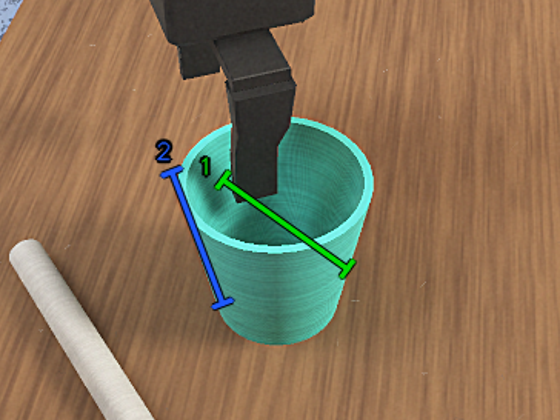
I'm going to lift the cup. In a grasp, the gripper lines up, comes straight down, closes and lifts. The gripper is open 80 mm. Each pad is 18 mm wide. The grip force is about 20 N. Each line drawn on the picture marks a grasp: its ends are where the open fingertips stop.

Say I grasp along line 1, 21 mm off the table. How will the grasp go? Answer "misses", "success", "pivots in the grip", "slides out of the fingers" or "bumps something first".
bumps something first
